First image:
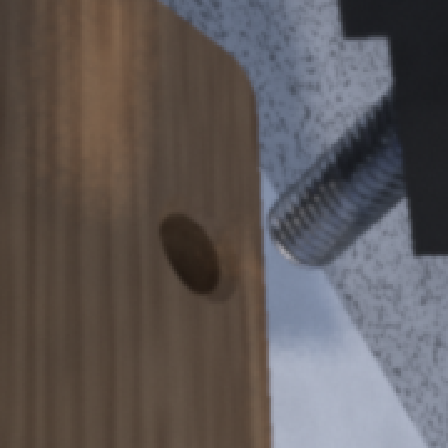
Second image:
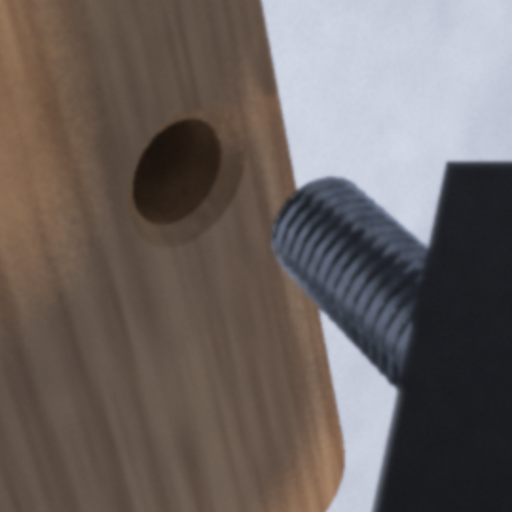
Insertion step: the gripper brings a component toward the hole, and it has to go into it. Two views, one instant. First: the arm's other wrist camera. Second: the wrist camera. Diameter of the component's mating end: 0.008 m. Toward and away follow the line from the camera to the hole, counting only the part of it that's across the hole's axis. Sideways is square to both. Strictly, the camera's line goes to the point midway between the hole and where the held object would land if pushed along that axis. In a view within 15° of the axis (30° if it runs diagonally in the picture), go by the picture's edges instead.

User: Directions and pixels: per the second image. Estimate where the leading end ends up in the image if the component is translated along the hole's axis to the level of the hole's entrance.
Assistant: [217, 180]

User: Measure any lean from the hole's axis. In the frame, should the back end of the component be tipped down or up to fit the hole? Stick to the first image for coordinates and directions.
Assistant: down

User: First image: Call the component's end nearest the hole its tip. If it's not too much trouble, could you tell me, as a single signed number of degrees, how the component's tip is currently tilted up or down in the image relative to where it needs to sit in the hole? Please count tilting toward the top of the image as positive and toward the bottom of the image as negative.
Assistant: -13°

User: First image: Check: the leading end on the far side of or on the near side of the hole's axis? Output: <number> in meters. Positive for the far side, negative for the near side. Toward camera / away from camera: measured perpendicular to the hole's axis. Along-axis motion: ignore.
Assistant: 0.001

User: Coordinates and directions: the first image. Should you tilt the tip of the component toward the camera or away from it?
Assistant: toward

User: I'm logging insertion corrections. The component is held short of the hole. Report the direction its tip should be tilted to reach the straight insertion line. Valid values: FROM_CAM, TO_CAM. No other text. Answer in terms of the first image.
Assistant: TO_CAM

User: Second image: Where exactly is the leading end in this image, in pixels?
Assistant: [316, 222]

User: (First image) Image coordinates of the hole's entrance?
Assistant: [199, 248]

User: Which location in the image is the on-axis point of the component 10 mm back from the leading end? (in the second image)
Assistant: [383, 286]

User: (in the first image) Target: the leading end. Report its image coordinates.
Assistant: [300, 236]

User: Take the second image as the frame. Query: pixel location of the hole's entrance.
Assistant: [189, 176]

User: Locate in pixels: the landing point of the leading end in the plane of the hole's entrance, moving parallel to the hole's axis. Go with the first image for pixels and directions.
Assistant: [216, 275]

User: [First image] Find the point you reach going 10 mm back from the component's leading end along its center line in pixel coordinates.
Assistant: [356, 183]

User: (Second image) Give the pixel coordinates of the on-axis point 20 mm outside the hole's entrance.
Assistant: [380, 258]

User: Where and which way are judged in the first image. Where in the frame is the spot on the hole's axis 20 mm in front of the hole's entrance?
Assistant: [355, 174]

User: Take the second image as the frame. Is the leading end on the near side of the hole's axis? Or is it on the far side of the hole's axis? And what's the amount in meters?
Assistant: far side, 0.003 m

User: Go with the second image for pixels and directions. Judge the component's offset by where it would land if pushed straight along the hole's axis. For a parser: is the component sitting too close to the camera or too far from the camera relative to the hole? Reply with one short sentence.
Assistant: It is too far from the camera.
